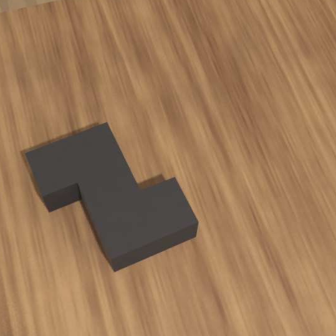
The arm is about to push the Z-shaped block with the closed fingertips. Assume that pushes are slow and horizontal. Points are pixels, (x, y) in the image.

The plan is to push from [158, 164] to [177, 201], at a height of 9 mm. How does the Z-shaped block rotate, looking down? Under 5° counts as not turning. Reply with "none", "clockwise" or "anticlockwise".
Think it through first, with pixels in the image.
In the image, it goes mostly down.
The center of mass is at [110, 195].
The push's line passes right of the center of mass.
Pushing down, right of the center of mass, turns it clockwise.
Answer: clockwise
